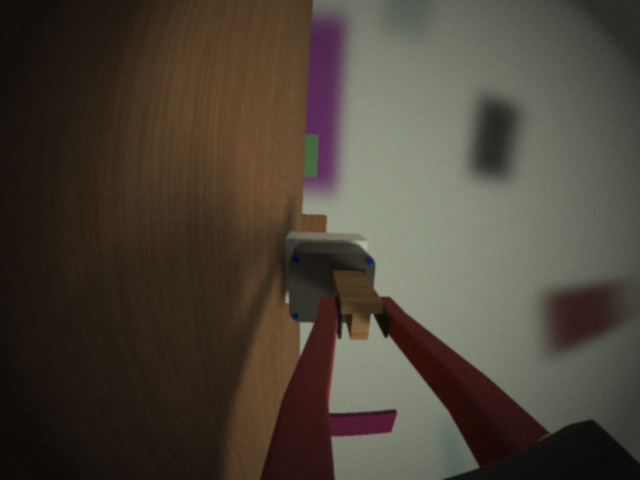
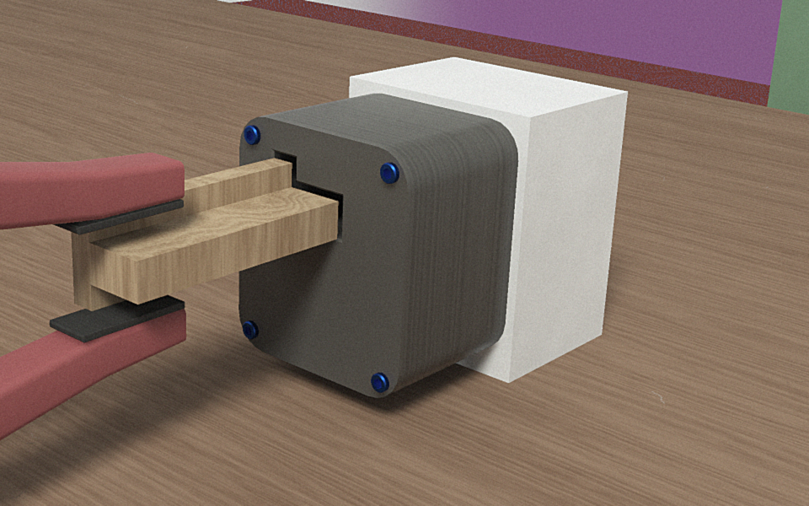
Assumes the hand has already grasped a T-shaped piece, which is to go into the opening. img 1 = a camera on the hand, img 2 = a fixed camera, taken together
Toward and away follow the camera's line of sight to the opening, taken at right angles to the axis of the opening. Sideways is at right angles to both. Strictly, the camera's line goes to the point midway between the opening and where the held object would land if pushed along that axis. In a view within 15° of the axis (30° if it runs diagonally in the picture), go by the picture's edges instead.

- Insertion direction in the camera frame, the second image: [0.64, -0.23, 0.74]
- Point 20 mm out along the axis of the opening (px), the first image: [351, 293]

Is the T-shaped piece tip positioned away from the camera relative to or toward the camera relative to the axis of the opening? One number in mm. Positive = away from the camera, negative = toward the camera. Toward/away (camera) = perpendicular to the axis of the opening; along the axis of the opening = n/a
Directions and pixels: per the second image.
0.4
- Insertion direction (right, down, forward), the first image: [-0.03, -0.16, 0.99]
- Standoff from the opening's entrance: 0.2 mm

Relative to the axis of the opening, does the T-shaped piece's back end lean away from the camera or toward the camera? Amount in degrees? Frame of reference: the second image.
0°
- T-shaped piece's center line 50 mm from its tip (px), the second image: [153, 254]
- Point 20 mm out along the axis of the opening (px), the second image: [249, 223]
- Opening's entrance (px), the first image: [347, 284]
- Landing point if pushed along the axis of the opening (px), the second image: [305, 209]
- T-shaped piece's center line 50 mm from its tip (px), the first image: [357, 311]
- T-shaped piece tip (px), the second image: [305, 210]

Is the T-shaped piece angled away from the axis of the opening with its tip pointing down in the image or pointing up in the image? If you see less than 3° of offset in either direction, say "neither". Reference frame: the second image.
neither
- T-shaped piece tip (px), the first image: [346, 284]
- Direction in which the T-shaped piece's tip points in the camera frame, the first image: [-0.02, -0.16, 0.99]
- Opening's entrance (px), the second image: [305, 207]
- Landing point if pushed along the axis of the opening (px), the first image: [346, 284]
